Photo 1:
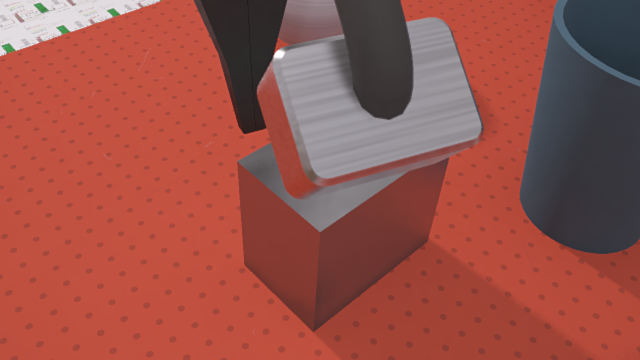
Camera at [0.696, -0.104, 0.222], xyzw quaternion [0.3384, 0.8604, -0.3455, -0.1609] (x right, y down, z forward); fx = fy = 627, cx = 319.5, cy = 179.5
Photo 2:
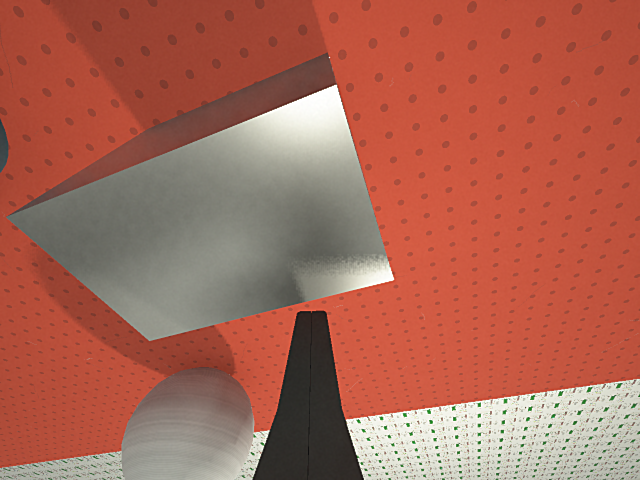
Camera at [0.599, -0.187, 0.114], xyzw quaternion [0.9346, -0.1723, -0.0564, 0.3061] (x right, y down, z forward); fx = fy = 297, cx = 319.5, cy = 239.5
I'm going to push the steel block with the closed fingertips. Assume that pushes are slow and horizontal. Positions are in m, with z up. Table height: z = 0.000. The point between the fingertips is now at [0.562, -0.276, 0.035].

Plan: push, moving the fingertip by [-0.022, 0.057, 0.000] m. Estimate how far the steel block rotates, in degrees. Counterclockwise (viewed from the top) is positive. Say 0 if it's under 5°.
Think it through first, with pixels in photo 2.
The push goes from [312, 314] to [179, 220].
In photo 2, it goes mostly left.
The center of mass is at [244, 187]. Projected to the push's height, it's at [241, 193].
The push's line passes below the center of mass.
Pushing left, below the center of mass, turns it clockwise.
Answer: -31

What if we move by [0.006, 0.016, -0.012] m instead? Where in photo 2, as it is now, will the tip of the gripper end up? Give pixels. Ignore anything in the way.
[312, 261]

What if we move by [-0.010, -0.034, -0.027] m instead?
[318, 317]

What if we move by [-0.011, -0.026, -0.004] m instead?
[310, 347]

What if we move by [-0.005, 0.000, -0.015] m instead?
[302, 291]

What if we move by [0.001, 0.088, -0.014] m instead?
[200, 82]

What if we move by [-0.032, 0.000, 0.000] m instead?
[243, 331]

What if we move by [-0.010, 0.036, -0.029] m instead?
[260, 214]
